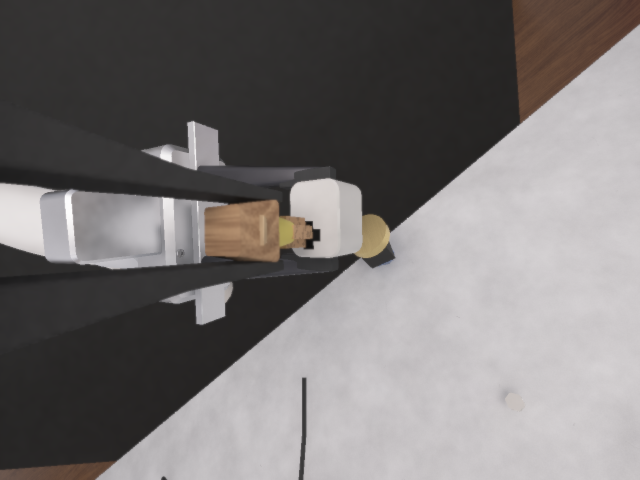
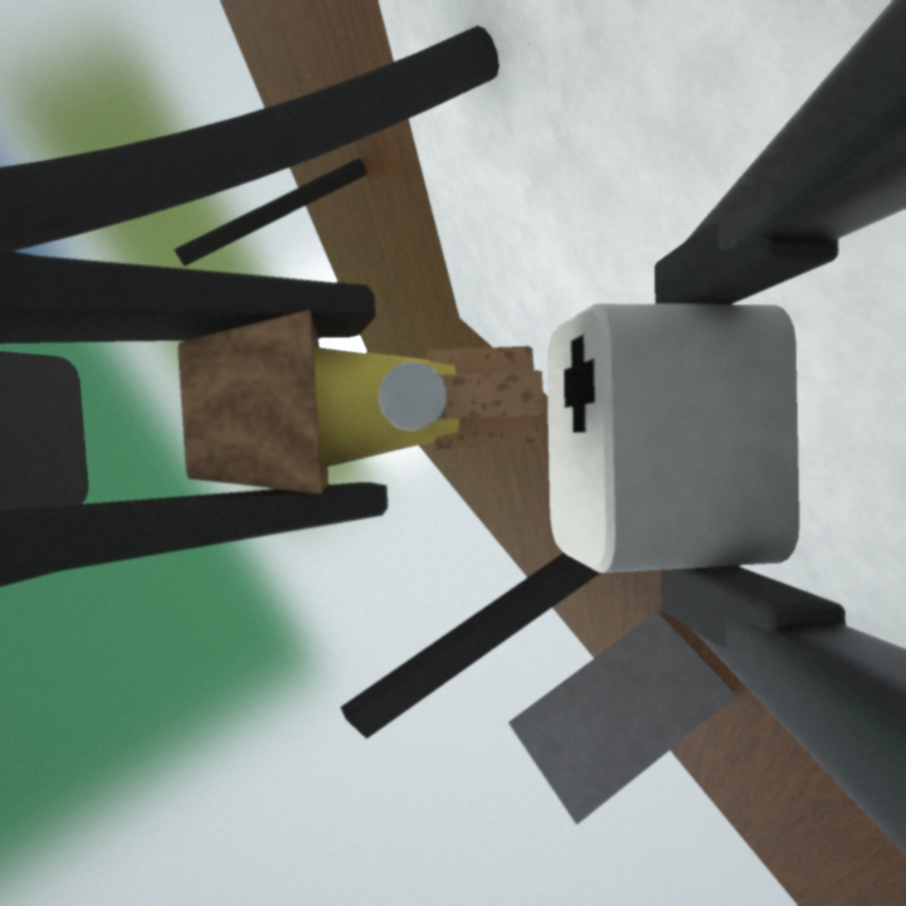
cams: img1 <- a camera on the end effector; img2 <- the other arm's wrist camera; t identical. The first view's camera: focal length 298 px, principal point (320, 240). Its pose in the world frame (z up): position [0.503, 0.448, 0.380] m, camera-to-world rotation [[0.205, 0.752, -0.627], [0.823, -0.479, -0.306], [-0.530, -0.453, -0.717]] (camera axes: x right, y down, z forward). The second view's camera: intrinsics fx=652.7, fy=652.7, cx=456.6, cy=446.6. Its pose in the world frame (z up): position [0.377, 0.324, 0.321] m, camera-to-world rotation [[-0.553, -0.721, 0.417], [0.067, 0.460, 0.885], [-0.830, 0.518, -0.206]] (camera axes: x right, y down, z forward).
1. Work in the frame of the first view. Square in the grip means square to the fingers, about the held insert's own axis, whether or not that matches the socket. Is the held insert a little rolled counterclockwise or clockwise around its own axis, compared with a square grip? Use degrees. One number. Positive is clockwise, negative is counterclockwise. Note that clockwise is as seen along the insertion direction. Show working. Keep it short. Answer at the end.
Across its tip, its midline runs from (300, 218) to (300, 246)
Square in the fingers, that would run from (300, 218) to (300, 246)
So it's rolled about 0°
=> 0
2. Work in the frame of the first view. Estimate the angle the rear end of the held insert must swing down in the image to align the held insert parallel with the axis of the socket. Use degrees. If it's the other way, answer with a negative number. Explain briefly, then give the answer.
Tip at (300, 232)
30 mm back along its center line: (252, 231)
If it were straight, that would be at (253, 235)
The difference has a component of 3.5 px up in the image
At about 2.76 px/mm, that's 3.5 / 2.76 = 1.3 mm
Its rear end leans asin(1.3 / 30) = 2° that way, so its tip points down in the image
=> +2
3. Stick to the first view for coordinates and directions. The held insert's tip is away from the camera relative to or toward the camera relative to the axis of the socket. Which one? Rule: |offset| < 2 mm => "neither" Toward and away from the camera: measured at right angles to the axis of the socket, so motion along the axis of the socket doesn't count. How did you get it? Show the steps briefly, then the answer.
The first view: tip at (300, 232), socket at (308, 235)
The second view: tip at (530, 395), socket at (578, 385)
Let g be the gap along the axis, d the offset away from the first view's camera, and s the offset downward in the first view
s ≈ -1.4 mm
In the first view it looks 3.3 mm out along the axis: 0.54 g + 0.84 d + 0.01 s = 3.3
In the second view it looks 6.5 mm out along the axis: 0.95 g - 0.32 d + 0.04 s = 6.5
Solving: g = 6.8 mm, d = -0.4 mm
=> neither
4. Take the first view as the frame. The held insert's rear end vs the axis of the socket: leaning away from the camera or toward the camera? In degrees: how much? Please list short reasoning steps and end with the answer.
If it were straight, the held insert would be seen about 34° from end-on
It's seen about 35° from end-on
Its rear end leans 35 - 34 = 1° away from the camera, so its tip points toward the camera
=> 1° away
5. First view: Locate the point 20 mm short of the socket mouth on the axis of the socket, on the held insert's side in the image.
(281, 237)
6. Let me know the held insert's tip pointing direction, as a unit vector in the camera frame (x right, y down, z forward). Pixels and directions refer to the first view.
[0.52, -0.01, 0.85]
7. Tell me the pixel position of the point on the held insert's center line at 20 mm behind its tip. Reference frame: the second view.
(386, 403)
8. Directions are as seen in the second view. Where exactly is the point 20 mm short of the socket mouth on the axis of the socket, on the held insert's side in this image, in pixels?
(436, 386)
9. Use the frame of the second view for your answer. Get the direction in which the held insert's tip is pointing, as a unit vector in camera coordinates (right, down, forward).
[0.99, -0.07, 0.15]
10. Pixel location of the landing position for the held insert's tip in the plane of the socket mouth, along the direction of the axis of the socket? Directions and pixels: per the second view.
(577, 395)
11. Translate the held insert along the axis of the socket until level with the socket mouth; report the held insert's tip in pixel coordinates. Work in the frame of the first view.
(308, 232)
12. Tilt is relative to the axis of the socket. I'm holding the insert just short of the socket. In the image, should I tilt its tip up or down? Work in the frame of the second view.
Down
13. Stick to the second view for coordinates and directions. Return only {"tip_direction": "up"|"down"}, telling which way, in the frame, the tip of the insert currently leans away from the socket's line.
{"tip_direction": "up"}
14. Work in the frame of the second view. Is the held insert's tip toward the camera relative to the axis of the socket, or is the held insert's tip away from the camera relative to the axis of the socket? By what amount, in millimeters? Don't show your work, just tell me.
0.2 mm away
